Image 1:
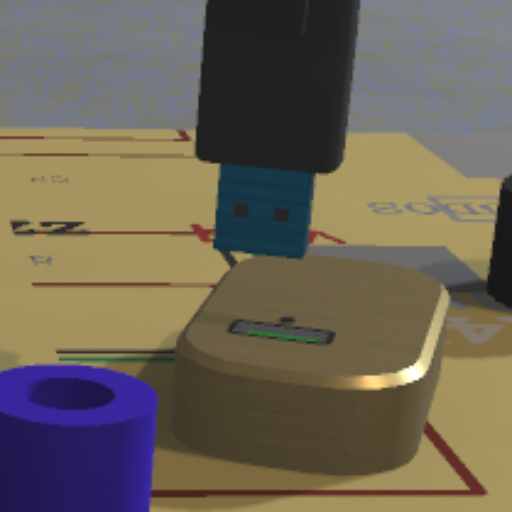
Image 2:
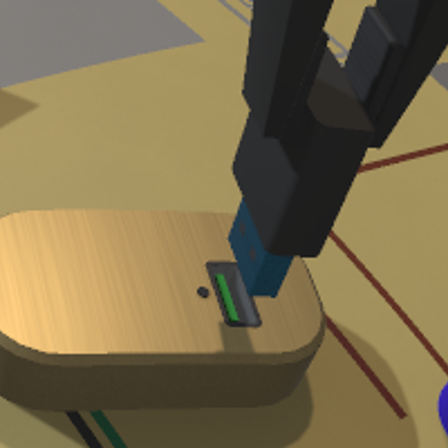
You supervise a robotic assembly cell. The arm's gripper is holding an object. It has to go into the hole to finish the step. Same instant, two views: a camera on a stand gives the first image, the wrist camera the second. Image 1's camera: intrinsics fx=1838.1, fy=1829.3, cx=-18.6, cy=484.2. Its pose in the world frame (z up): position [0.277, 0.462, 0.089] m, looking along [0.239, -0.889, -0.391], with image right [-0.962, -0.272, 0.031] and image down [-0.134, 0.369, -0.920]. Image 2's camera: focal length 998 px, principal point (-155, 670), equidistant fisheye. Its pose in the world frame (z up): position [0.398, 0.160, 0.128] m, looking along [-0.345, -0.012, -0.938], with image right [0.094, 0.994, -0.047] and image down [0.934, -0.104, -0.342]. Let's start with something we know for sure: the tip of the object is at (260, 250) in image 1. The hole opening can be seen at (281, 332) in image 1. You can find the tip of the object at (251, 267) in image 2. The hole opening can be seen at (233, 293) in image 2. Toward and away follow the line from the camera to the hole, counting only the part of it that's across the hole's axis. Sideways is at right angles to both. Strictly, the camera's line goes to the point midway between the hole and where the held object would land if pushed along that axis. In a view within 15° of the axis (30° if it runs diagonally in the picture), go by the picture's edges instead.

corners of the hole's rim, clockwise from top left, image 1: (239, 321), (329, 332), (324, 343), (232, 331)
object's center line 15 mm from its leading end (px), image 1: (270, 138)
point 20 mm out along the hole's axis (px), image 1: (295, 186)
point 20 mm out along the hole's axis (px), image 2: (268, 204)
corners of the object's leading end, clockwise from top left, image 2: (226, 238), (253, 239), (276, 298), (248, 297)
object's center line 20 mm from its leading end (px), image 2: (290, 170)
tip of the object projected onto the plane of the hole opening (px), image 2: (233, 312)
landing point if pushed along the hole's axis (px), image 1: (253, 326)
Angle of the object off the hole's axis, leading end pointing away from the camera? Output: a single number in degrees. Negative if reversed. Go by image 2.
0
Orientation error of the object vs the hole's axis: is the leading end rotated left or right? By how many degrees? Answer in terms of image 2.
0 degrees
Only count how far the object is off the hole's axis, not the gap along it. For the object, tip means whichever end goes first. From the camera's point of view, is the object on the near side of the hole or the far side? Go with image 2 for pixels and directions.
The near side.
